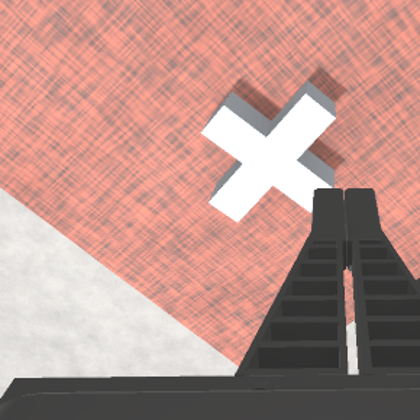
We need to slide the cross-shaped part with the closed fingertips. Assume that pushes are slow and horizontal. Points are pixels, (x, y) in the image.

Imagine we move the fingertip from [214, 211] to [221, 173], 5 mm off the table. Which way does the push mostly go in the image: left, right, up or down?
up

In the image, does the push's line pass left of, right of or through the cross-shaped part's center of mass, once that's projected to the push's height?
Left of it

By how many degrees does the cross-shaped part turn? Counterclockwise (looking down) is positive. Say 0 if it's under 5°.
-13
